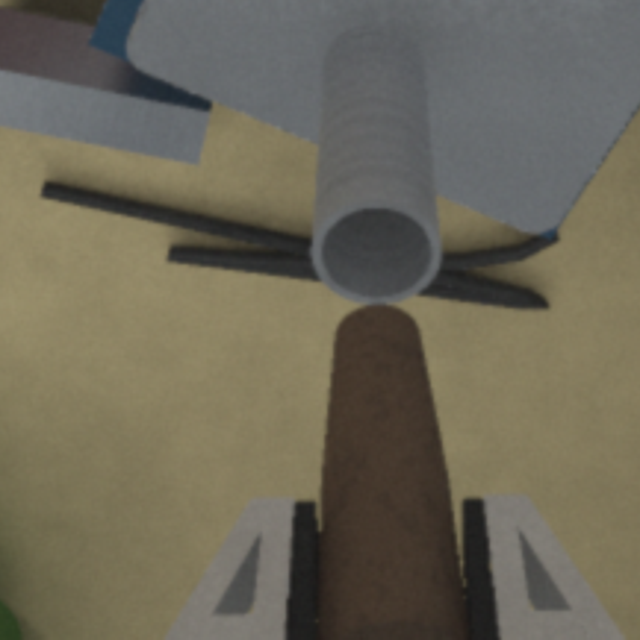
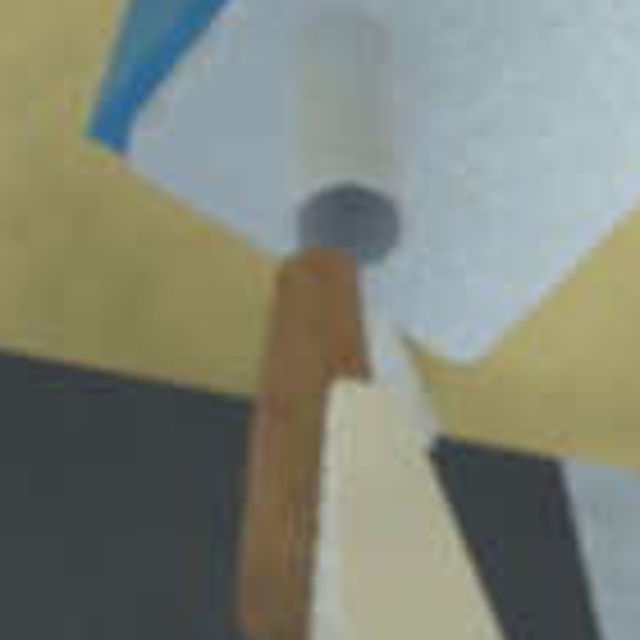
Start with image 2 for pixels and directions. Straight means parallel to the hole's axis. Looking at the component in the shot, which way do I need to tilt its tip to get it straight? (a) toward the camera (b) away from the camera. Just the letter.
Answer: b
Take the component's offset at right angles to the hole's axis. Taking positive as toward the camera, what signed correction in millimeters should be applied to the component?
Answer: -0.8 mm
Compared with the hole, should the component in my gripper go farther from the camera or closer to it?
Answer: It should go farther from the camera.
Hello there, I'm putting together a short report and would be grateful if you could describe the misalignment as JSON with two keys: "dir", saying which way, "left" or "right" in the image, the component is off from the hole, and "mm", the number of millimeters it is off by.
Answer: {"dir": "left", "mm": 4.3}
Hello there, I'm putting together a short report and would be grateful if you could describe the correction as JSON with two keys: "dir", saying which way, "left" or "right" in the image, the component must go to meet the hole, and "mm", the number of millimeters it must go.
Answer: {"dir": "right", "mm": 4.3}
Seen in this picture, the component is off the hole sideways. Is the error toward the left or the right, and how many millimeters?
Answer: Toward the left, 4.3 mm
